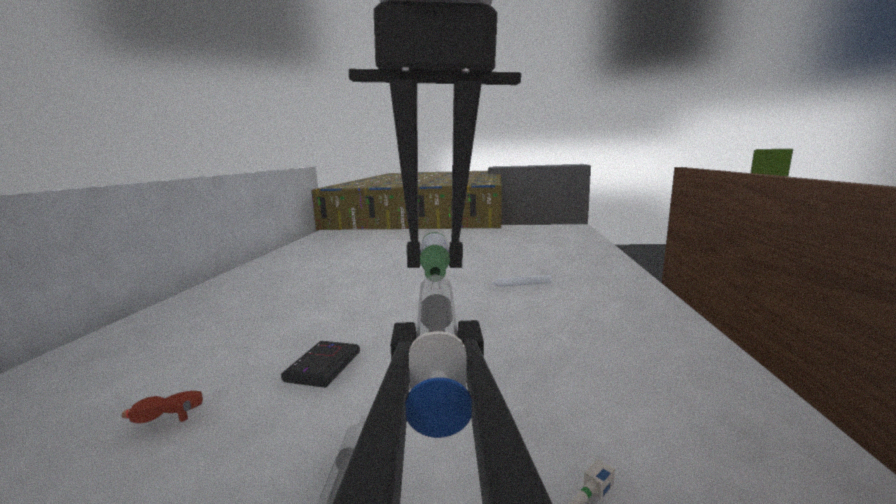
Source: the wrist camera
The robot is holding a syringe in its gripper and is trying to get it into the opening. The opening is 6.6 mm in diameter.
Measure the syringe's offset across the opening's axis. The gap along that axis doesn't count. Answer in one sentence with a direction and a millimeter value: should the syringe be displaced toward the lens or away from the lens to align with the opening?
It should be displaced 1.3 mm away from the lens.
